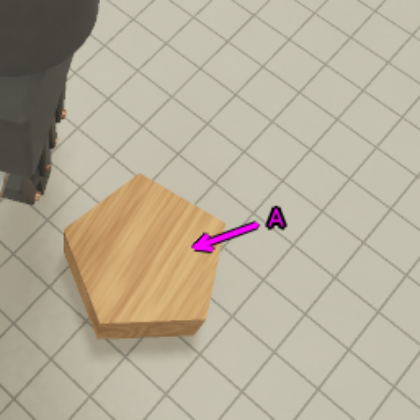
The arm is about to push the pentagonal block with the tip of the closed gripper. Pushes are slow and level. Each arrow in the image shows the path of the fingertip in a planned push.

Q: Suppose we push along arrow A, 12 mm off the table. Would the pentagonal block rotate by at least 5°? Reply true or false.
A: false
